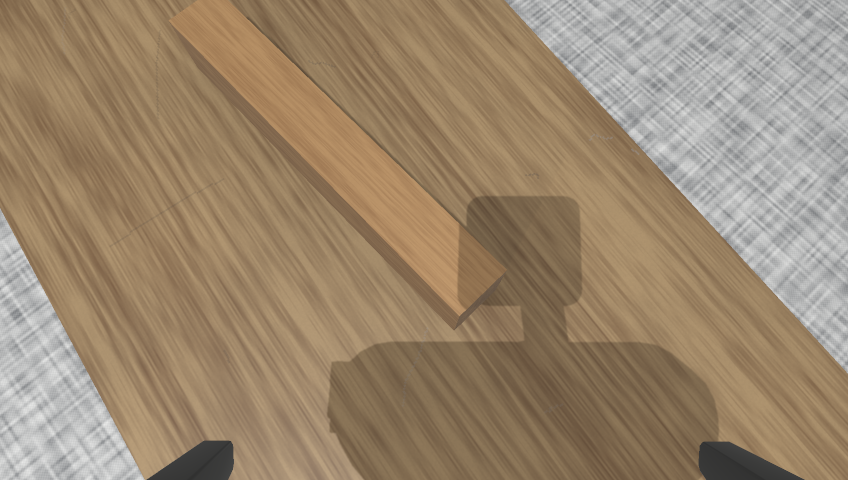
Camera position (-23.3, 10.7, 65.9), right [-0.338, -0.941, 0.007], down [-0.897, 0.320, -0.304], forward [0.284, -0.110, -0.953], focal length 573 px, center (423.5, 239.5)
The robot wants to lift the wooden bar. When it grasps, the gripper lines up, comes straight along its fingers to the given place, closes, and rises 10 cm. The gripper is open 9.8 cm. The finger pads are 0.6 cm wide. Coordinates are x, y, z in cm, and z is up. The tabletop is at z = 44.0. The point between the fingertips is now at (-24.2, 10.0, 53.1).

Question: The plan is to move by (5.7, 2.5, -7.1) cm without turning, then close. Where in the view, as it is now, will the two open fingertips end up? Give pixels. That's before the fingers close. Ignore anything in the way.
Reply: (186, 307) and (464, 308)

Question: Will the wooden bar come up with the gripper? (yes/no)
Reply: no
